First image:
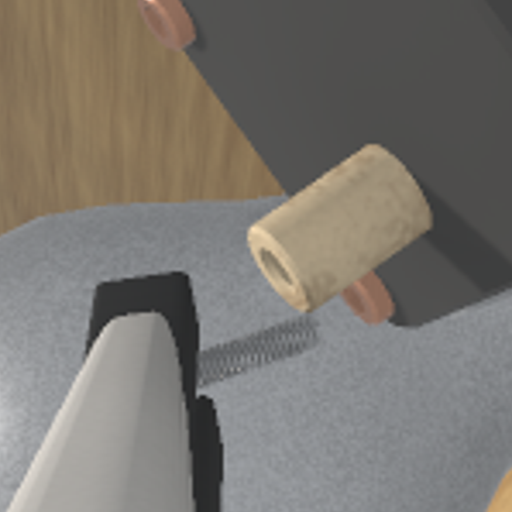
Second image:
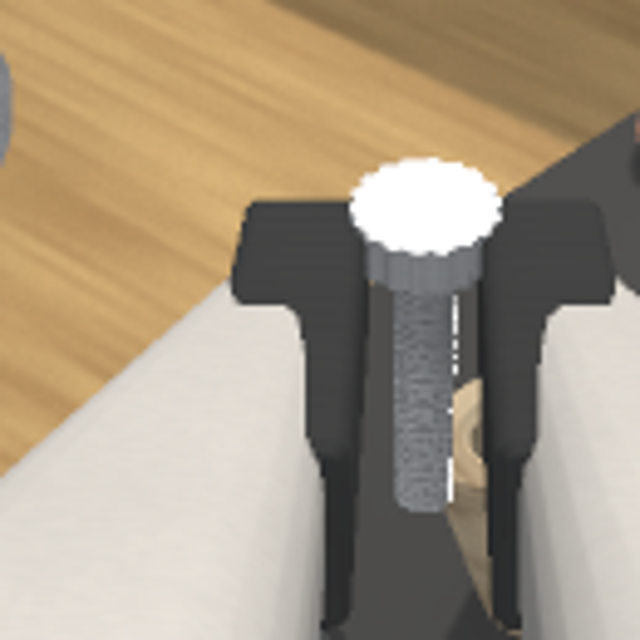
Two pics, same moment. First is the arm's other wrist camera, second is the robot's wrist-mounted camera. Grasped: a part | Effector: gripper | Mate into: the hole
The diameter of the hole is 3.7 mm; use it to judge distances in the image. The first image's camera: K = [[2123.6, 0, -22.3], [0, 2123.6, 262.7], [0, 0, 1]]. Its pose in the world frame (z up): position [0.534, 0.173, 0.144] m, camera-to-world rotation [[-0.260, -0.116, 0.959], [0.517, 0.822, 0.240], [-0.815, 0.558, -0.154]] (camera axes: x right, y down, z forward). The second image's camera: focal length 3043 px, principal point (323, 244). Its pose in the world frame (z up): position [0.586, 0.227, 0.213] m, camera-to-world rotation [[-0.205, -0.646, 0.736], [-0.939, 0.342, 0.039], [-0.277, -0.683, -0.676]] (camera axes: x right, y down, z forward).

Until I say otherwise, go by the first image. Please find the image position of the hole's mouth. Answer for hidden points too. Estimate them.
(277, 272)
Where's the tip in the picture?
(315, 329)
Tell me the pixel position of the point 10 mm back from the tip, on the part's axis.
(202, 368)
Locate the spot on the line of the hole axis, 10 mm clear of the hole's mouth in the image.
(179, 341)
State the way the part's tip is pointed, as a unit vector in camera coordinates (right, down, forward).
[0.93, -0.31, 0.18]
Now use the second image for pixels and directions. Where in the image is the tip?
(424, 494)
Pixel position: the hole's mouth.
(501, 428)
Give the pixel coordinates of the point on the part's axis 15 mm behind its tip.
(425, 268)
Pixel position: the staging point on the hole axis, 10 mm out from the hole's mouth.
(453, 298)
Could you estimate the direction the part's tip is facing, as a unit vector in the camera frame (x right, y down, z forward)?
[0.02, 0.77, 0.64]
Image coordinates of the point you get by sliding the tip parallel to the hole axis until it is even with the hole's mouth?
(426, 500)
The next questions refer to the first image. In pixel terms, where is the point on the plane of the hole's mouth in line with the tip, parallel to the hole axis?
(320, 325)
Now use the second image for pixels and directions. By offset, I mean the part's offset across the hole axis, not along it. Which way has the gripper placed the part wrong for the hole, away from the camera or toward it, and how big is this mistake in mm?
Toward the camera, 2.8 mm.
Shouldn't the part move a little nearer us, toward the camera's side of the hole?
No
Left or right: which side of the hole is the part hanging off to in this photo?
left
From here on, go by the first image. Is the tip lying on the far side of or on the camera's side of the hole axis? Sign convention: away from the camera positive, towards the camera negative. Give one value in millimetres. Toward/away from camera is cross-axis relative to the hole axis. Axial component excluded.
-1.1
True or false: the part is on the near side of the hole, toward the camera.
True
